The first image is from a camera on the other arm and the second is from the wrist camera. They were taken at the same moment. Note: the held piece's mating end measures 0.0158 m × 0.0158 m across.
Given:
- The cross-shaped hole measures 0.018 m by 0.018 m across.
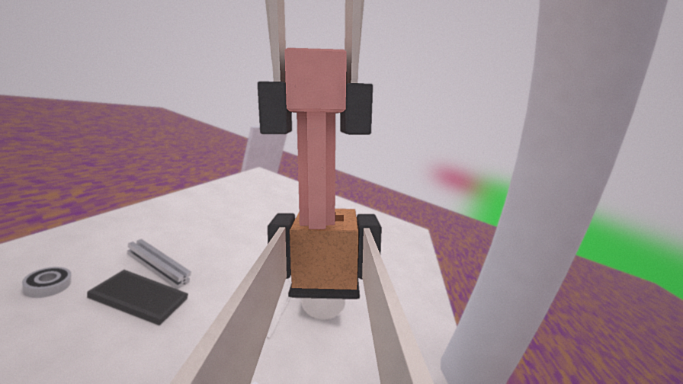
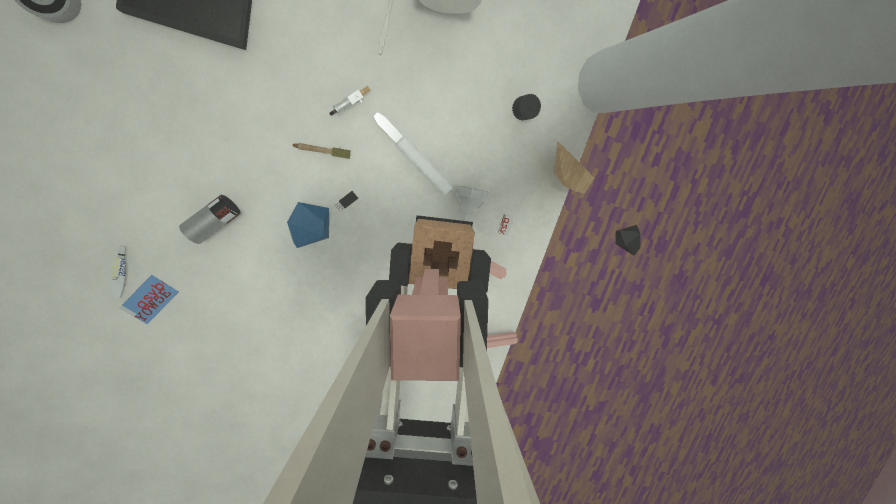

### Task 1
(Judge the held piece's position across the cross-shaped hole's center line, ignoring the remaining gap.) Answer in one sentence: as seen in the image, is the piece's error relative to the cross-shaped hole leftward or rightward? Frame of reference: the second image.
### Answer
Its error is leftward.

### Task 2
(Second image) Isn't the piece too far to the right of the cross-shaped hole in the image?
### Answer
No

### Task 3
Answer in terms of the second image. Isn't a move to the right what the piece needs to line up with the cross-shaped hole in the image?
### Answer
Yes

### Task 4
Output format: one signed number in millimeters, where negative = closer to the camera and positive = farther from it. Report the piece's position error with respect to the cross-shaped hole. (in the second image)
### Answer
13

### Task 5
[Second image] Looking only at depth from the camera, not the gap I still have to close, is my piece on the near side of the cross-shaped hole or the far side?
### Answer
It's on the far side.

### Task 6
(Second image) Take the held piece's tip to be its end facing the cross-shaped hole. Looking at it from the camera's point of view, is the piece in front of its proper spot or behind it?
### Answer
behind

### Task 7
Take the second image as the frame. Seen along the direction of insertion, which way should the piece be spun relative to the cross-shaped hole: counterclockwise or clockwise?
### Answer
It should be spun clockwise.

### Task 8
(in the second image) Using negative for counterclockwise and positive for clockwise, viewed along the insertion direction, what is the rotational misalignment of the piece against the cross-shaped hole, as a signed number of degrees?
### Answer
-6°
